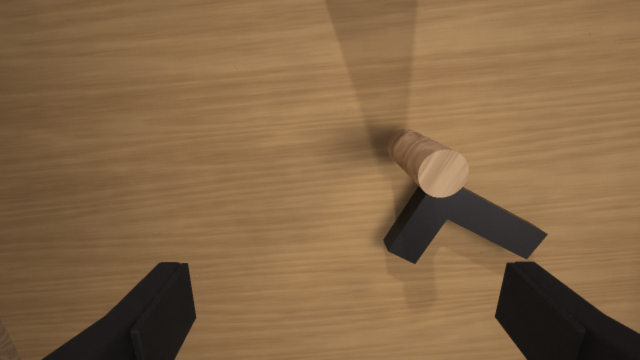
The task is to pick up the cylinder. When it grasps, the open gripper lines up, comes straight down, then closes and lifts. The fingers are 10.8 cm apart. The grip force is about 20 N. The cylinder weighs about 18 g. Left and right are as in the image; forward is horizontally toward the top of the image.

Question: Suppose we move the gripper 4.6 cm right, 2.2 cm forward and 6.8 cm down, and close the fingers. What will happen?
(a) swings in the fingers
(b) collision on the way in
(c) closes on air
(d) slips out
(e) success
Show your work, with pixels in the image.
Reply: Open fingertips: [321, 173] and [519, 173]
Their height above the table: 4.6 cm
Way in: clear.
The fingers overlap it by 2.0 cm from their tips.
Width at the pads: 2.4 cm
Once gripped, the pads press on it head-on.
Weight: about 18 g
Center of mass: [420, 157], 0.4 cm horizontally from the middle of where it's gripped
The pads can hold that.
Answer: e

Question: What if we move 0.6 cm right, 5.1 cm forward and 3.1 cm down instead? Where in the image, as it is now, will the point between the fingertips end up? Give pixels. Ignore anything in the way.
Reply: [357, 132]

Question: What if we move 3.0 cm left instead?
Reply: [260, 290]

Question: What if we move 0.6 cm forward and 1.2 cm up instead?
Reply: [350, 297]

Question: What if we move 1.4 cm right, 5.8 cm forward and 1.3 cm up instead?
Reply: [411, 130]
